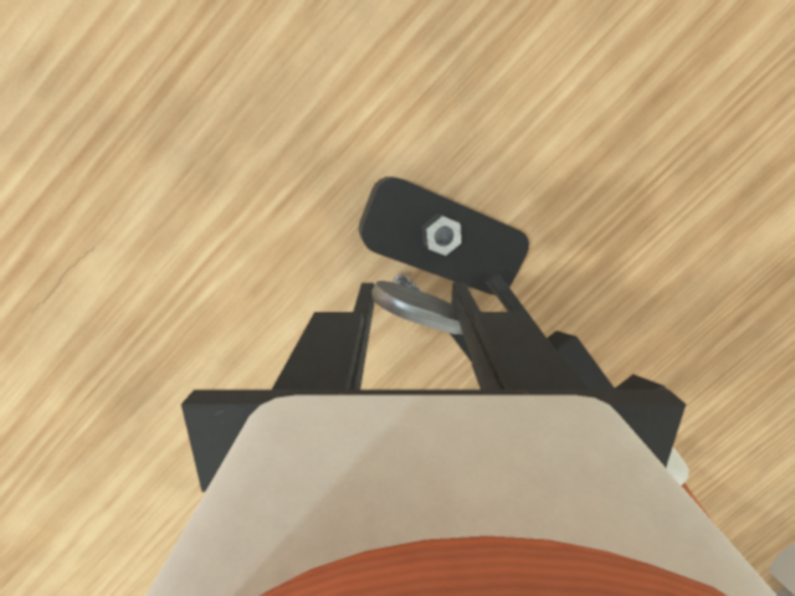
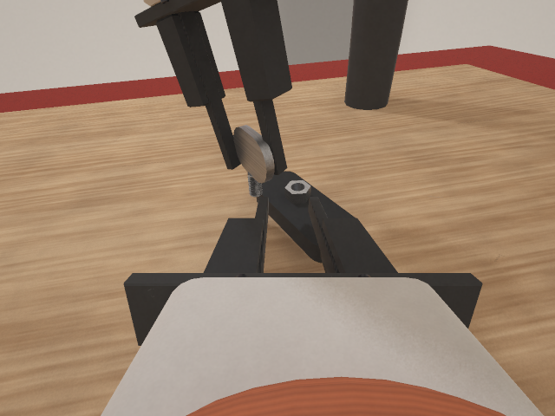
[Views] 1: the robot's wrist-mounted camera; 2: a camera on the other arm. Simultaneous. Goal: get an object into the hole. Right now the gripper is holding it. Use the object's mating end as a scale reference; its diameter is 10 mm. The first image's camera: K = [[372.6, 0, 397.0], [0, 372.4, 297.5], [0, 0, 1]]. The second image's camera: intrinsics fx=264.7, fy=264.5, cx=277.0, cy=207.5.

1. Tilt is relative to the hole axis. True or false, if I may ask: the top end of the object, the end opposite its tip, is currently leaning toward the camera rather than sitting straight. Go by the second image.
True
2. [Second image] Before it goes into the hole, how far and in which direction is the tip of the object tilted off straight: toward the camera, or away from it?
2° away from the camera
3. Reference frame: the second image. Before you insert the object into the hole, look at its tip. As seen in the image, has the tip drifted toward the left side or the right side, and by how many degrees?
The left side, 2 degrees
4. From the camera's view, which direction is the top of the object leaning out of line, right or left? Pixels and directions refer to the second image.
Right
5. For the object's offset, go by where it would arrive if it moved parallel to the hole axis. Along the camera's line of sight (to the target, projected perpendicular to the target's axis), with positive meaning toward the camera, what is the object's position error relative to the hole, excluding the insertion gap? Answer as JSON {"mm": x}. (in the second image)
{"mm": 5.2}
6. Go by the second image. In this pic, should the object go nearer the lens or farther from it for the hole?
Farther
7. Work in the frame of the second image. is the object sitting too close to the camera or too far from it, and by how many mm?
too close to the camera, 5.2 mm
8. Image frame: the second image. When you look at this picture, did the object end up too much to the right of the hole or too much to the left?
left
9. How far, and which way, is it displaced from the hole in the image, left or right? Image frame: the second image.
31.5 mm left
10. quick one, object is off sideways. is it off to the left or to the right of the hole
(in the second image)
to the left
